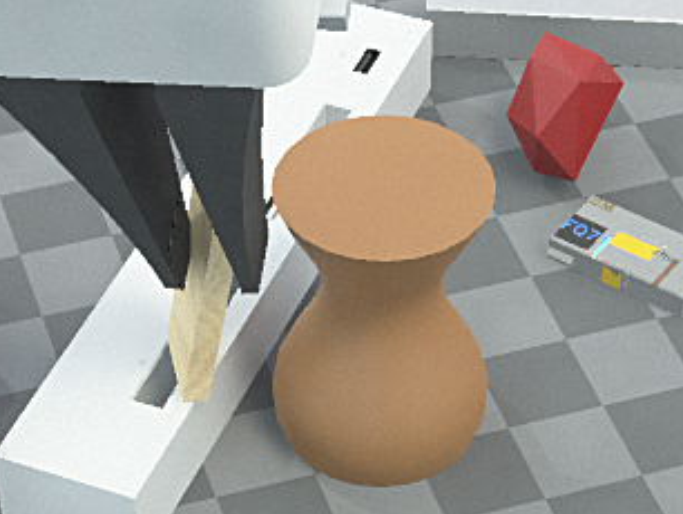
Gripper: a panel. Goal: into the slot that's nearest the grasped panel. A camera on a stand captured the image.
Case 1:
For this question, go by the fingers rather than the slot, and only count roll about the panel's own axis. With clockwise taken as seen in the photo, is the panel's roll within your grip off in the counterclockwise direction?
Yes
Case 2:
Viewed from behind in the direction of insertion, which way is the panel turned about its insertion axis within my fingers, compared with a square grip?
Anticlockwise
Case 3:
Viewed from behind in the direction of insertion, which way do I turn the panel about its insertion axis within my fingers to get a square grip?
Clockwise
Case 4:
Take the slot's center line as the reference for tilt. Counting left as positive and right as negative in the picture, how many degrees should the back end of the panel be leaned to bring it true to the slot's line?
10°
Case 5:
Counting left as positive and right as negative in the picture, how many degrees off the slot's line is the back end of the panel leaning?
-10°
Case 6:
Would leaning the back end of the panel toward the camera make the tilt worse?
Yes
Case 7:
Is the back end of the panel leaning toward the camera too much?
Yes
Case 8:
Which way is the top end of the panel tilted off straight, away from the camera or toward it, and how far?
Toward the camera, 2 degrees
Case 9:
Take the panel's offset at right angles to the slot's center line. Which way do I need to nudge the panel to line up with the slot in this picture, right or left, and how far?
Left, 5.1 mm
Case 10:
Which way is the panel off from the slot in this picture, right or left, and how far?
Right, 5.1 mm
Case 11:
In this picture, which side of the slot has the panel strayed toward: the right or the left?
It has strayed toward the right.
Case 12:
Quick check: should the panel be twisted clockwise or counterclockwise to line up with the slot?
clockwise
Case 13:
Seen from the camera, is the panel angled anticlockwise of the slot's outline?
Yes
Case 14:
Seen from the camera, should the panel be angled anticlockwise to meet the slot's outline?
No
